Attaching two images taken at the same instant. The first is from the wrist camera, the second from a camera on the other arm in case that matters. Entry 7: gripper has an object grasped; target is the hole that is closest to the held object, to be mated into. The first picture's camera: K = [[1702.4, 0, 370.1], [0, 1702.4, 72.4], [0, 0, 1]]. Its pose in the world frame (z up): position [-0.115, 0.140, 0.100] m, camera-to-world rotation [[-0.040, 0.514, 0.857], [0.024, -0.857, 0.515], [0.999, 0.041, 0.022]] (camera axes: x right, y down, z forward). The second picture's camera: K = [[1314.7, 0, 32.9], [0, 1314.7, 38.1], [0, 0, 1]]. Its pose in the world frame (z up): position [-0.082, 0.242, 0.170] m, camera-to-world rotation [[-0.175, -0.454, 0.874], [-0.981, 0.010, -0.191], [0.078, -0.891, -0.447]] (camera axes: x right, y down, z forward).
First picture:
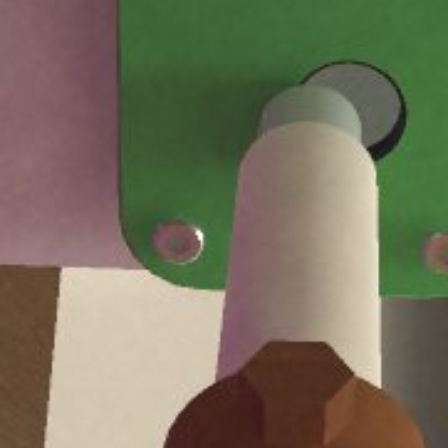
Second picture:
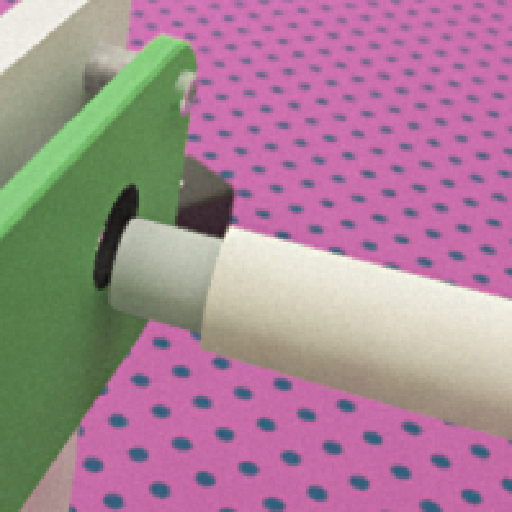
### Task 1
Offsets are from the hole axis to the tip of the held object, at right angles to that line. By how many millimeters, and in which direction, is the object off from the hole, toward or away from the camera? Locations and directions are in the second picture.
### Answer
2.7 mm away from the camera
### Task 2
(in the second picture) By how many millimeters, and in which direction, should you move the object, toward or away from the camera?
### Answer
2.7 mm toward the camera
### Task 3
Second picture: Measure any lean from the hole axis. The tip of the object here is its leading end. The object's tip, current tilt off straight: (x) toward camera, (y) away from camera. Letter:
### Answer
x
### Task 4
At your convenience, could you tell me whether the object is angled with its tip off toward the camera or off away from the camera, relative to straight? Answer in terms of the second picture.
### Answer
Toward
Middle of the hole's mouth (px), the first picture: [348, 115]
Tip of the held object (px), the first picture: [310, 126]
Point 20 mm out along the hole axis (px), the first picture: [346, 221]
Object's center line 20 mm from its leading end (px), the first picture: [303, 259]
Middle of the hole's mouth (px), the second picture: [116, 236]
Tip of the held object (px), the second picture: [123, 262]
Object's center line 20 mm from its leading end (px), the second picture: [340, 322]
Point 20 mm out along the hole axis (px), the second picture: [331, 312]
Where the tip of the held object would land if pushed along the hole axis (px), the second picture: [117, 260]
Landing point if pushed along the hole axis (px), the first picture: [310, 124]
